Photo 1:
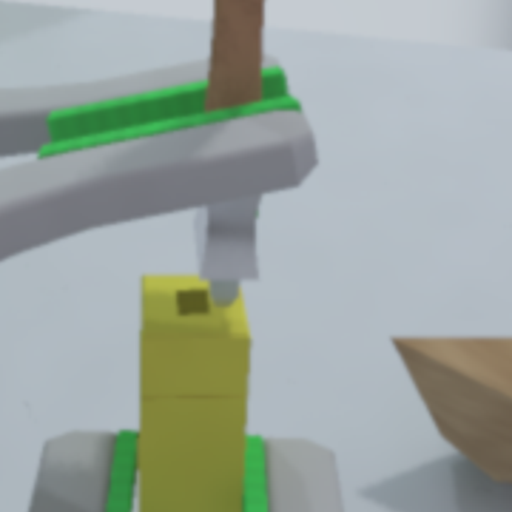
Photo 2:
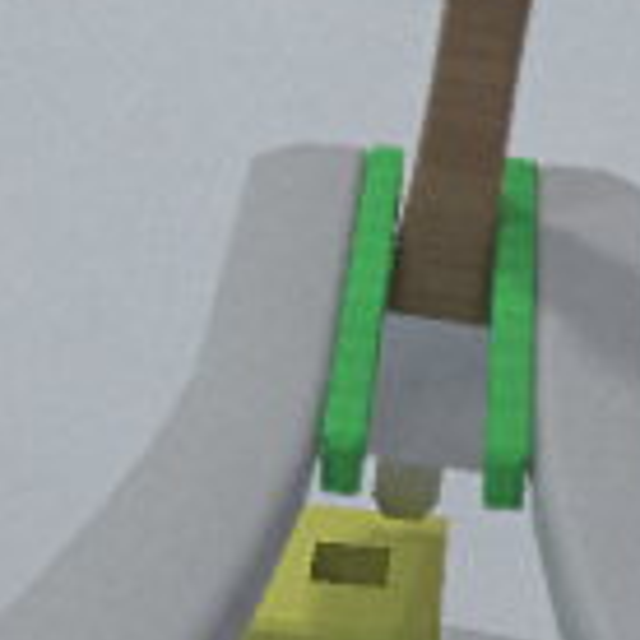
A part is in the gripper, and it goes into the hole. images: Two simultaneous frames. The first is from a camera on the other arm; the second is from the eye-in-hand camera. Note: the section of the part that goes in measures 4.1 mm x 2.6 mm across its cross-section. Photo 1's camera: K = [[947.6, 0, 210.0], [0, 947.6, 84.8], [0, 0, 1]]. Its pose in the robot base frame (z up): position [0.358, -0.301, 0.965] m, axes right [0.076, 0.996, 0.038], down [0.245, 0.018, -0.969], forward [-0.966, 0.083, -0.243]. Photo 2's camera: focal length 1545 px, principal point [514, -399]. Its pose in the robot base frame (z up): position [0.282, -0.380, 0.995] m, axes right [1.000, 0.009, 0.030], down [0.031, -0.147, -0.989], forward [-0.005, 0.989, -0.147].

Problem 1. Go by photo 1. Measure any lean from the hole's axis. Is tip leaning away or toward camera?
away
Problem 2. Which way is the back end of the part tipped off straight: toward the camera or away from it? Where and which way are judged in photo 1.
The back end is tipped toward the camera.
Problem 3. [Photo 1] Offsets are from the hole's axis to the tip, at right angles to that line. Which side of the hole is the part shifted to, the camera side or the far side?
The camera side, 2.6 mm.
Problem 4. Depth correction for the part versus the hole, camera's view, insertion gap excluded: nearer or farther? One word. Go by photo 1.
farther
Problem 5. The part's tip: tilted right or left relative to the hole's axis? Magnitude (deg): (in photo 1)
1° left
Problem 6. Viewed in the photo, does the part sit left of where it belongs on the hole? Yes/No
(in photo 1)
No
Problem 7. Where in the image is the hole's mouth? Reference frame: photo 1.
[193, 301]
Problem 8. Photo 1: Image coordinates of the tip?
[221, 300]
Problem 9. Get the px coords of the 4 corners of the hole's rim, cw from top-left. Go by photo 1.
[175, 289], [207, 289], [211, 314], [177, 315]
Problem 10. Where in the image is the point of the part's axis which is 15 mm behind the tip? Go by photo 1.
[230, 156]
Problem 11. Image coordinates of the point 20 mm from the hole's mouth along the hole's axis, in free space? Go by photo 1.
[199, 107]
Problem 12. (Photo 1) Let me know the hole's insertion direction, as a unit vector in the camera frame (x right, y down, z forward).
[-0.03, 0.95, 0.31]
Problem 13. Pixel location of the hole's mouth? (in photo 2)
[350, 564]
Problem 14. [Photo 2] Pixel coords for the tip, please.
[402, 512]
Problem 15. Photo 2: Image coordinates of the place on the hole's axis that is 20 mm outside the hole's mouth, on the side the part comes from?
[377, 264]
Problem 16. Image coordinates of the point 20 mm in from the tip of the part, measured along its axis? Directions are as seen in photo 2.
[450, 219]
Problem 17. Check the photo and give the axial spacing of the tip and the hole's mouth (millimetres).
1.8
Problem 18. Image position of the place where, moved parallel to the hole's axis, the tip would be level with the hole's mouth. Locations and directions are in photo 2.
[399, 538]
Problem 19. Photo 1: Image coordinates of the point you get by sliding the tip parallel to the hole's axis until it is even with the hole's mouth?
[221, 317]
